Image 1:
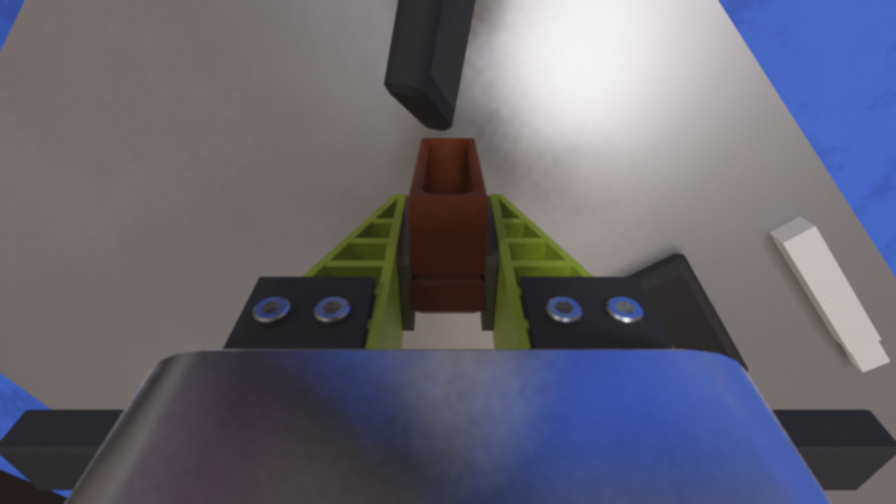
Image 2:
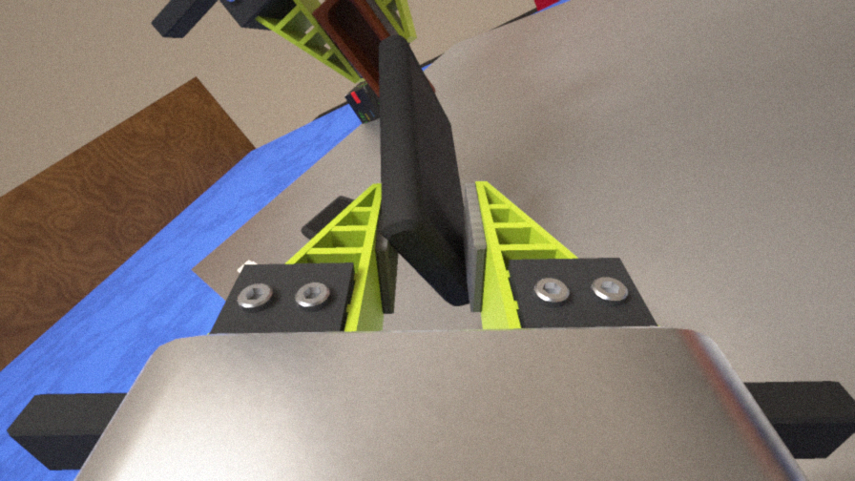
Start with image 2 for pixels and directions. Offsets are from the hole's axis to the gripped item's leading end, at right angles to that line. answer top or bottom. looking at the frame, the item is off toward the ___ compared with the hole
bottom

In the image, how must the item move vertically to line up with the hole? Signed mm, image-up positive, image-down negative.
+6 mm

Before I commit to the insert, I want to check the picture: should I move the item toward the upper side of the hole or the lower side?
Move it toward the upper side in the picture.

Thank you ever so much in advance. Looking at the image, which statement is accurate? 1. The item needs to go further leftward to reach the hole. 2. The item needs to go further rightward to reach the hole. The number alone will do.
1

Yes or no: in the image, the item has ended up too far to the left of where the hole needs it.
No

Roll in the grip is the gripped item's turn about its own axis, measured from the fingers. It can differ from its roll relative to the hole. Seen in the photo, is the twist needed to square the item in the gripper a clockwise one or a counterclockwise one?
It's a clockwise twist.

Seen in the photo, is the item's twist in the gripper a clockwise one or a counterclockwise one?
It's a counterclockwise twist.

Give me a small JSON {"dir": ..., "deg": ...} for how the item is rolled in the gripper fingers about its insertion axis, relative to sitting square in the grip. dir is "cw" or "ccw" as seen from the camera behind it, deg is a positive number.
{"dir": "ccw", "deg": 23}

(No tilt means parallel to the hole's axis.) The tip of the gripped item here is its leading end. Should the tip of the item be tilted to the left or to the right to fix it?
The tip should be tilted to the right.

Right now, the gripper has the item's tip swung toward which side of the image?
Left

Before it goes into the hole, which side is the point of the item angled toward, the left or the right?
It's angled toward the left.

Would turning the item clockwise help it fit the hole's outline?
No.

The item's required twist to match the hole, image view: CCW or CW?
CCW

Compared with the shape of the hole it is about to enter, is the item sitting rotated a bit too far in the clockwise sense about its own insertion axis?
Yes

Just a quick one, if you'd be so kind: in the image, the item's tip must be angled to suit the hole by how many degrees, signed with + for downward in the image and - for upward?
+24°

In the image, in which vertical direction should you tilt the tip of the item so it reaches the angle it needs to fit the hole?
Down
